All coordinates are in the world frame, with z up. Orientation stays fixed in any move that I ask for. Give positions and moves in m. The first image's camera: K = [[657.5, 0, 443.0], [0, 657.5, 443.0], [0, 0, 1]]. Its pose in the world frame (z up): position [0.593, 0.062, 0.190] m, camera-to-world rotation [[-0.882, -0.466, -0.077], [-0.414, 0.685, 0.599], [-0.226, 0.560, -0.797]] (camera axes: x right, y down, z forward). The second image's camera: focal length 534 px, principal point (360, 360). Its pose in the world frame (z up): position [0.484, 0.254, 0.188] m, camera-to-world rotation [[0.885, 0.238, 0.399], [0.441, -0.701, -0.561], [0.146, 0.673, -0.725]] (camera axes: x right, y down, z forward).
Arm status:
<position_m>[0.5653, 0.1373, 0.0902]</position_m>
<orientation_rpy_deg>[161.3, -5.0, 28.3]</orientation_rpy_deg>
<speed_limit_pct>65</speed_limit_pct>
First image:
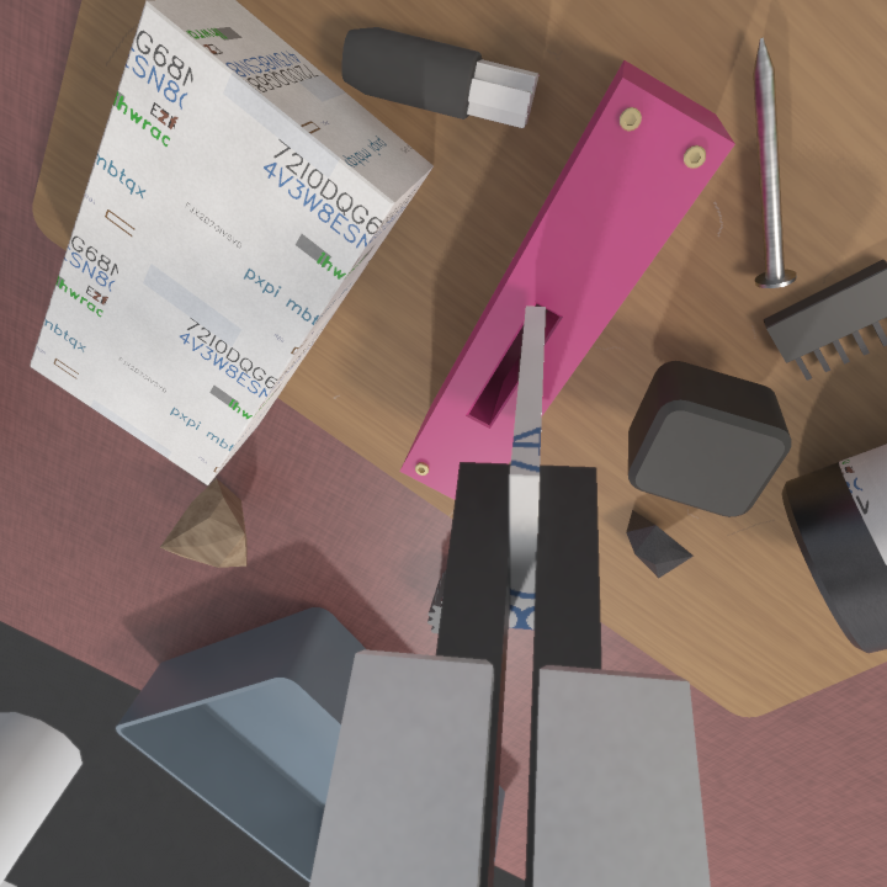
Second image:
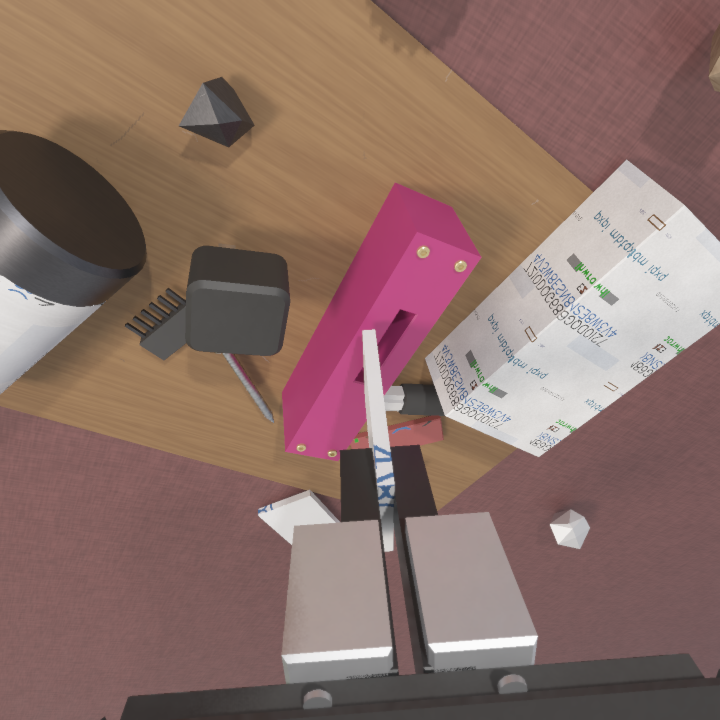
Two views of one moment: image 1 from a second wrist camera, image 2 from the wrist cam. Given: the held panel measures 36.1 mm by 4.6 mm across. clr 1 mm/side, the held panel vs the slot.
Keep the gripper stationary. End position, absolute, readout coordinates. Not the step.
[0.5653, 0.1373, 0.0902]
